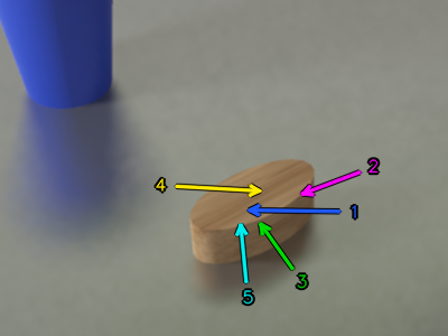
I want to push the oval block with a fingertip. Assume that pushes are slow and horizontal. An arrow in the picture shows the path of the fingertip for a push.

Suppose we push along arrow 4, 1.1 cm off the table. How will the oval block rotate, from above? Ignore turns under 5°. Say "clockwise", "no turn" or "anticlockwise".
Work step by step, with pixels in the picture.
The push goes from (176, 186) to (259, 190).
In the picture, it goes mostly right.
The center of mass is at (254, 210).
The push's line passes above the center of mass.
Pushing right, above the center of mass, turns it clockwise.
Answer: clockwise
